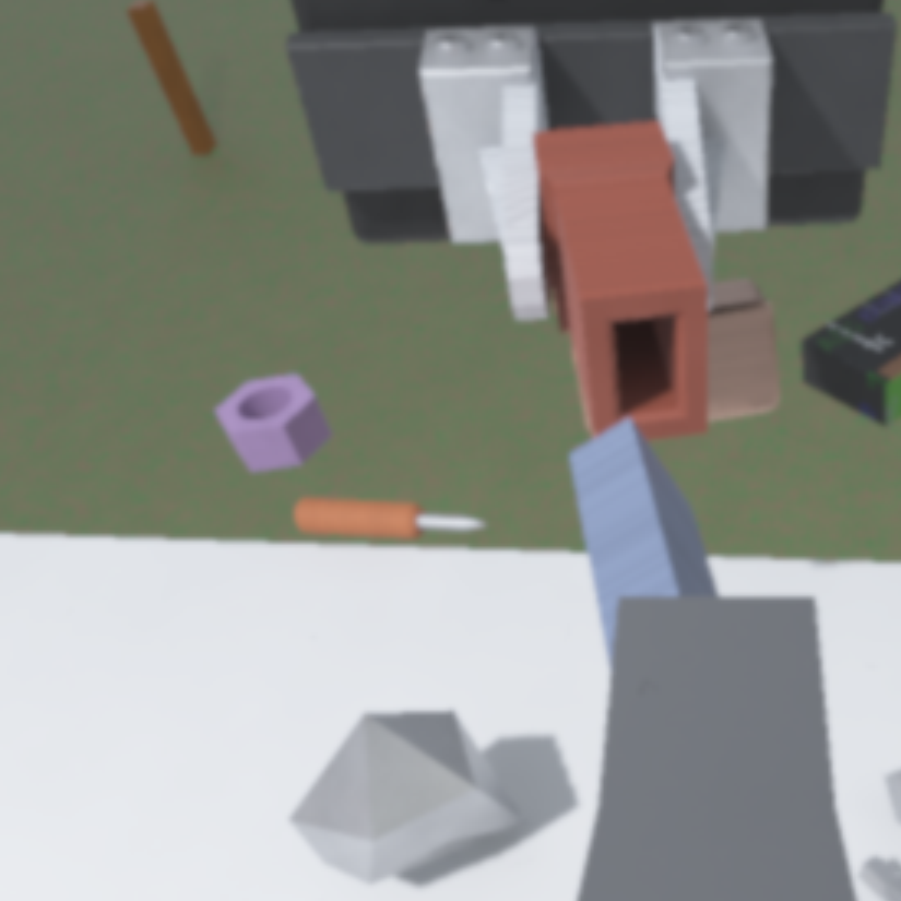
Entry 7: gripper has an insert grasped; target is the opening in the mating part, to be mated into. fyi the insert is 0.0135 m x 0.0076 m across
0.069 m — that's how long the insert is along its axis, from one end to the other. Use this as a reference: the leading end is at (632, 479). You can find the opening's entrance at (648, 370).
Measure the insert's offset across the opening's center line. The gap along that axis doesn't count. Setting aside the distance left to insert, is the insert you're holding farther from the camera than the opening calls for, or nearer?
Nearer
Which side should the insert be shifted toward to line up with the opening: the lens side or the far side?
the far side
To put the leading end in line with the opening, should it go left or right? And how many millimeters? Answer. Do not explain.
Right, 5.2 mm
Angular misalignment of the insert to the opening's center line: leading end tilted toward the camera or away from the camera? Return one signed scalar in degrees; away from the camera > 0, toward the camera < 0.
6
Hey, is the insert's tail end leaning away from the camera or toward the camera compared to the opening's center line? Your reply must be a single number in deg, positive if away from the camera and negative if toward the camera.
-6
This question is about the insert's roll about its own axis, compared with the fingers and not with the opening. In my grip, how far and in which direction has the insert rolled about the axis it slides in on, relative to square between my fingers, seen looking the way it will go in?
27° counterclockwise
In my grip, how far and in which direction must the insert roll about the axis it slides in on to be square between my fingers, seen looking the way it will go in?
27° clockwise
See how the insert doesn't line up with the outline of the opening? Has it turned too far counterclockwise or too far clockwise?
counterclockwise
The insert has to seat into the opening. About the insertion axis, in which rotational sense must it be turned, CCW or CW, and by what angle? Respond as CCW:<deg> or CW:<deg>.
CW:27
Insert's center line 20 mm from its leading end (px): (660, 590)
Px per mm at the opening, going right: 7.7
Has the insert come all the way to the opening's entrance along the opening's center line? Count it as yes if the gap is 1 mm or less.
No
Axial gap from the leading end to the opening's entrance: 27.7 mm
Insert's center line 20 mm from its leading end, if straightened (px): (663, 607)
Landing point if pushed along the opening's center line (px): (598, 339)
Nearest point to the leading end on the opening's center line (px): (687, 509)
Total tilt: 6 degrees
